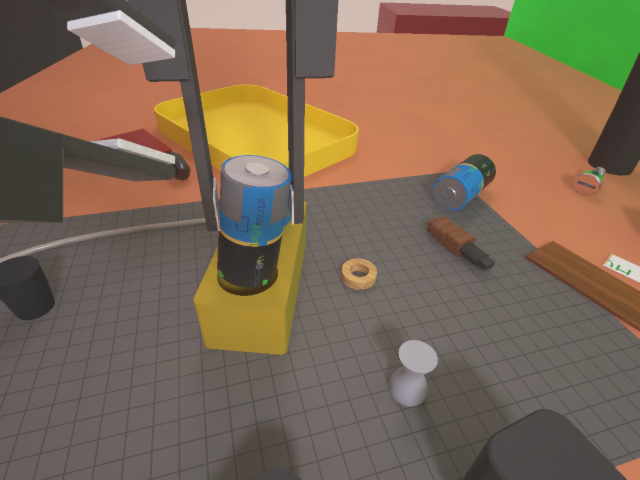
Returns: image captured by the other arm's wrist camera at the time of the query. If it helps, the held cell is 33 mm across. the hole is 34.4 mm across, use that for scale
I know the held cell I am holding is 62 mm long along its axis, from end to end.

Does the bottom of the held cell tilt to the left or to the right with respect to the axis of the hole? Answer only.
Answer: left
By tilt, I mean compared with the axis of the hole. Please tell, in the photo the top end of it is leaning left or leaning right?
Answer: right
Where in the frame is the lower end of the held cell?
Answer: (247,267)
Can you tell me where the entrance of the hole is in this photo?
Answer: (247,273)
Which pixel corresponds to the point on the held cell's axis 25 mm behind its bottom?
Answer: (250,231)
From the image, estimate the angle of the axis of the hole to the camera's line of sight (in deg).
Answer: 47
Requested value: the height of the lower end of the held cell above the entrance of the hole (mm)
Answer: 5.0
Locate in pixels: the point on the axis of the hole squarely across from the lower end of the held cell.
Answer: (247,267)
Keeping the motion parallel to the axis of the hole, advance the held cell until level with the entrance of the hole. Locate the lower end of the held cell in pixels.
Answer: (248,273)
